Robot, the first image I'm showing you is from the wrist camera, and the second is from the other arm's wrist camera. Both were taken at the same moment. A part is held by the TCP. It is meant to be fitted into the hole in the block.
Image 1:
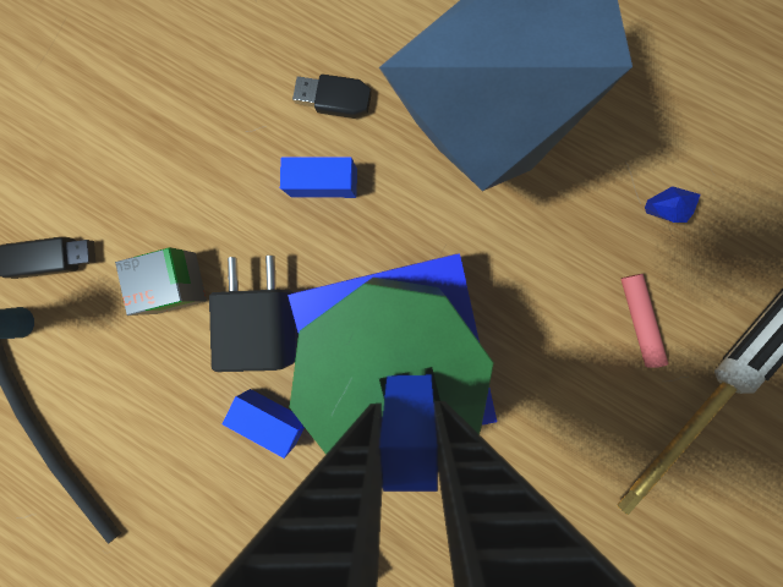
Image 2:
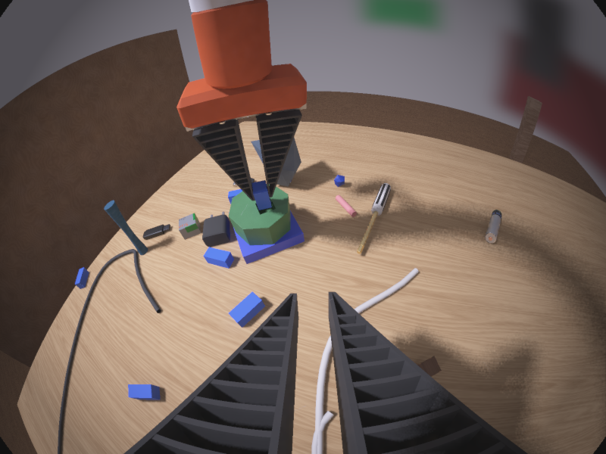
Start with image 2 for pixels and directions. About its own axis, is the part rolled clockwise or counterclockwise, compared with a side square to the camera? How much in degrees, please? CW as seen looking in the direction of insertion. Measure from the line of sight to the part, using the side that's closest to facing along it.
Clockwise, 5°
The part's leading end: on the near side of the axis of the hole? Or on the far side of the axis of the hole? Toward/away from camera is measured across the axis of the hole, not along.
Far side
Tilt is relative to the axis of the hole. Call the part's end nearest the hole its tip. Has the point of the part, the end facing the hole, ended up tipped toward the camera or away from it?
Away from it
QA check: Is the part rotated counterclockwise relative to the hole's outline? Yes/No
No
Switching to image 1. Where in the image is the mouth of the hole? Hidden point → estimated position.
[411, 398]
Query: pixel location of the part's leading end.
[409, 393]
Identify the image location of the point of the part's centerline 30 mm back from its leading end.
[409, 457]
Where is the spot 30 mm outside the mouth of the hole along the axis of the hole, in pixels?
[412, 440]
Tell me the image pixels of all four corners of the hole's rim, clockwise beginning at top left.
[378, 378], [432, 366], [444, 418], [391, 429]
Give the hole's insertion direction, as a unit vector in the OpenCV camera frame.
[0.05, -0.11, 0.99]
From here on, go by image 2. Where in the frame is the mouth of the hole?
[265, 206]
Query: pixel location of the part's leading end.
[264, 203]
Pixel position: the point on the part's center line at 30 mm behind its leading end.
[260, 189]
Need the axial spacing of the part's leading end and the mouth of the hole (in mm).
1.9 mm
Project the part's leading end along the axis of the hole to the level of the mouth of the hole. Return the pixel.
[264, 204]
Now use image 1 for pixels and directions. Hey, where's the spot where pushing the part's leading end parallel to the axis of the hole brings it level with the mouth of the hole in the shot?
[409, 391]
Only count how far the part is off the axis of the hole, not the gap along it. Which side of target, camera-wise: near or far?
Near.
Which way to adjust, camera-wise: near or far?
Far.
